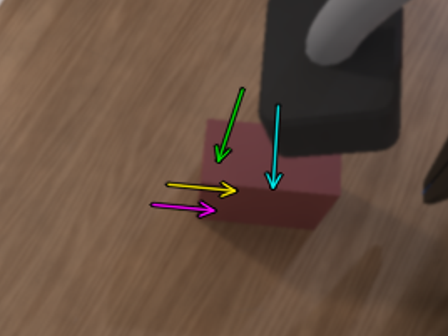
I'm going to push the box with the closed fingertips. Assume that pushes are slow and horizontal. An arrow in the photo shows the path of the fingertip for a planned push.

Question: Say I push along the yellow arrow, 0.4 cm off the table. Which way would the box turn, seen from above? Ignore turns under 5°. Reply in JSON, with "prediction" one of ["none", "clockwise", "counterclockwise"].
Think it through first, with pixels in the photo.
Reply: The push goes from (167, 184) to (235, 190).
In the photo, it goes mostly right.
The center of mass is at (264, 178). Projected to the push's height, it's at (258, 193).
The push's line passes through the center of mass.
Pushing right, through the center of mass, slides it with almost no turn.
Answer: {"prediction": "none"}
